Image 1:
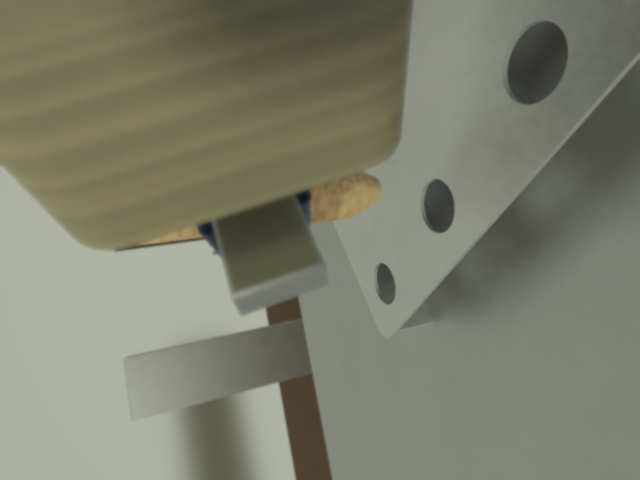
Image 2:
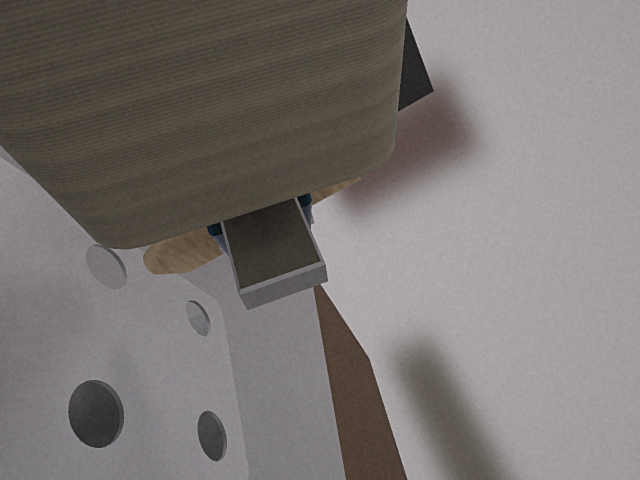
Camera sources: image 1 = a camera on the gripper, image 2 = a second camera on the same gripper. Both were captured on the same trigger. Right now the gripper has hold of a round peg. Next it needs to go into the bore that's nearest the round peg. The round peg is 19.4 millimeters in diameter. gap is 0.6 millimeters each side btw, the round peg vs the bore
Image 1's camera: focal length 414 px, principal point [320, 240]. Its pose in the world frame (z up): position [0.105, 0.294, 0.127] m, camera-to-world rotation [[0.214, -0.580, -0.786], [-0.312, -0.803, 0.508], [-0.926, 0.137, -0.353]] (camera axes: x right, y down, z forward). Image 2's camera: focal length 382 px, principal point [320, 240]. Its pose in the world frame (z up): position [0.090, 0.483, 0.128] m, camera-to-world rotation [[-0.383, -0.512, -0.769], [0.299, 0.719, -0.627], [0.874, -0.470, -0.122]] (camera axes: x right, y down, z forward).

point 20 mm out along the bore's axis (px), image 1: [390, 212]
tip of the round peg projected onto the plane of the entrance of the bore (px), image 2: [106, 289]
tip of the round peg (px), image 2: [152, 263]
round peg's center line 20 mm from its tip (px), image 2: [196, 238]
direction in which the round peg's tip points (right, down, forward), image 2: [-0.88, 0.46, 0.13]
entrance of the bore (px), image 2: [107, 266]
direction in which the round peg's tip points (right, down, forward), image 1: [0.93, -0.13, 0.35]
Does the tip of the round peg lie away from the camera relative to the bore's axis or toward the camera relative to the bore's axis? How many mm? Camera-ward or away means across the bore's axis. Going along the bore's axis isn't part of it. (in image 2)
toward, 8.6 mm
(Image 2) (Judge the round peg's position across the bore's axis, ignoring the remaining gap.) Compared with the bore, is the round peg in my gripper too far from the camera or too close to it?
It's too close to the camera.
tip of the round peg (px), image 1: [375, 189]
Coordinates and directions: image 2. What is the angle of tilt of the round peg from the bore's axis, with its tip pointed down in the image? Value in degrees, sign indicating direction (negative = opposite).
0
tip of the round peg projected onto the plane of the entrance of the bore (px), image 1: [423, 184]
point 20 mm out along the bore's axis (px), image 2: [148, 243]
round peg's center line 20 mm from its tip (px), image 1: [325, 194]
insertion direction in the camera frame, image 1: [0.93, -0.14, 0.35]
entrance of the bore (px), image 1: [436, 206]
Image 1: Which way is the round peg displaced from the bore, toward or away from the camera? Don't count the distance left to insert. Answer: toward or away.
away
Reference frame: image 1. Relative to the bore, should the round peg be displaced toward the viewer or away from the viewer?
Toward the viewer
